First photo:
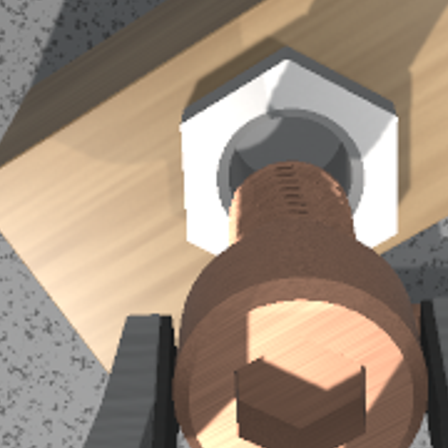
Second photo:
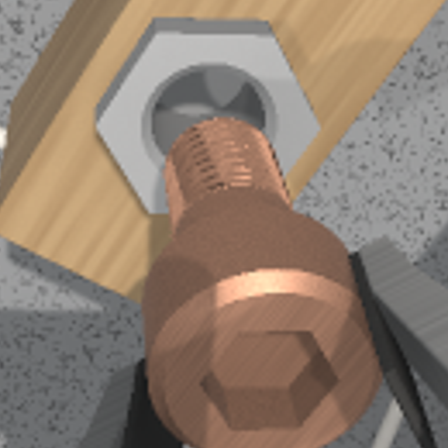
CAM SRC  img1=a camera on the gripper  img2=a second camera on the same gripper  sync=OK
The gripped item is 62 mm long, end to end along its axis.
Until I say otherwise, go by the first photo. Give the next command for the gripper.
It's lined up and straight, so slide it straight in.
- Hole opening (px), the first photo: [290, 180]
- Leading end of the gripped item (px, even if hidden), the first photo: [290, 216]
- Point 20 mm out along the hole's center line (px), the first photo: [293, 222]
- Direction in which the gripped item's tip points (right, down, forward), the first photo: [0.00, -0.44, 0.90]
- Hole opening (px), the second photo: [209, 126]
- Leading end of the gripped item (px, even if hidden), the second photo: [220, 167]
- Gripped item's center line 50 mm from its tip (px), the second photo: [258, 330]
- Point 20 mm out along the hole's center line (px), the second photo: [220, 174]
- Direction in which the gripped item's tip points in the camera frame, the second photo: [-0.14, -0.55, 0.82]
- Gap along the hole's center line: 17.3 mm
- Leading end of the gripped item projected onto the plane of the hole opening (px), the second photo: [210, 126]
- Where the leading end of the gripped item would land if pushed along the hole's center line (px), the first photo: [288, 180]
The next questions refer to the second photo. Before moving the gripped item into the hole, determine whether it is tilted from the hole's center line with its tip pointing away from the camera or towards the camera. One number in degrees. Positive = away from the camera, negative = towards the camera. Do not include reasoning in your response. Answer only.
0
